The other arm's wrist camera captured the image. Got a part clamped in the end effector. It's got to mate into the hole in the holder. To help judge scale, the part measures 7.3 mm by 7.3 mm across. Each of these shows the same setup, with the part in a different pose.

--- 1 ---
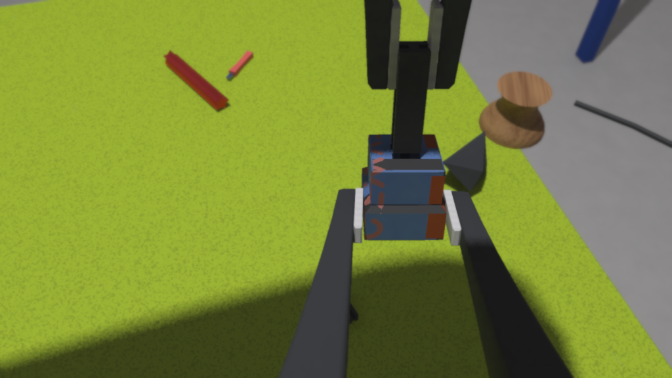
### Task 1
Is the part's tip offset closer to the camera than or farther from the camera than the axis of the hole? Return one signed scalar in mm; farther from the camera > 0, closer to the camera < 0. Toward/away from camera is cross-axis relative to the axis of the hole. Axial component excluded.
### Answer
0

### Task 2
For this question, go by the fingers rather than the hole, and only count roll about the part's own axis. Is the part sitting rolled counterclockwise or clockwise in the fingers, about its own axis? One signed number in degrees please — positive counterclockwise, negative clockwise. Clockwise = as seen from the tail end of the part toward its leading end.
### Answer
0.0

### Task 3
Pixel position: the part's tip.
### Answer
[405, 145]

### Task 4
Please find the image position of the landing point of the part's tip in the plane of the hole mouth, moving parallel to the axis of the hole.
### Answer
[405, 151]

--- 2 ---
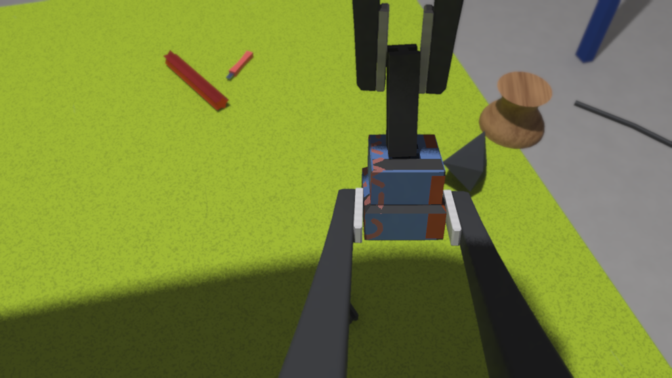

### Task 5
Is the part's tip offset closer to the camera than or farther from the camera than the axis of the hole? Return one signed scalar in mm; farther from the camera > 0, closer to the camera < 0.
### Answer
-1

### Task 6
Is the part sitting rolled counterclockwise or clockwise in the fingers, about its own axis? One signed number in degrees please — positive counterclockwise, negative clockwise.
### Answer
8.2

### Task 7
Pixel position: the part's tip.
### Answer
[400, 149]

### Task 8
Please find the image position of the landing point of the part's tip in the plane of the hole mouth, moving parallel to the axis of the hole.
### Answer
[400, 152]

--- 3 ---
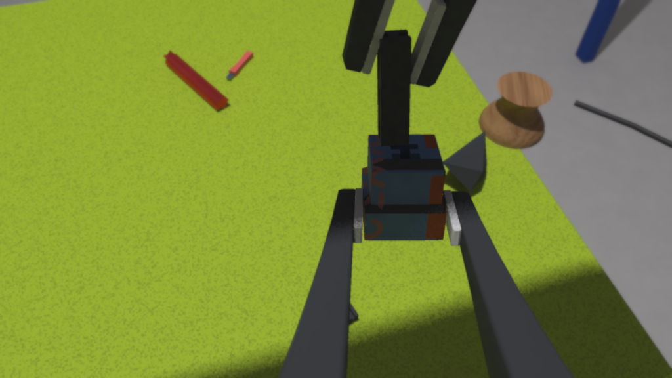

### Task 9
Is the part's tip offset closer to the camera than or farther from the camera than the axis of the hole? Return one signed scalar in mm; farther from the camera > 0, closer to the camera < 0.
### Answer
-1

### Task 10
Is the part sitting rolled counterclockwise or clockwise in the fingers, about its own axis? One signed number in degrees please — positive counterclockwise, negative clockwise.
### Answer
-3.5

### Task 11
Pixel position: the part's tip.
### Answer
[393, 138]

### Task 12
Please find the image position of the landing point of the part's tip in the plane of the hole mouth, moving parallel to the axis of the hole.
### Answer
[392, 153]
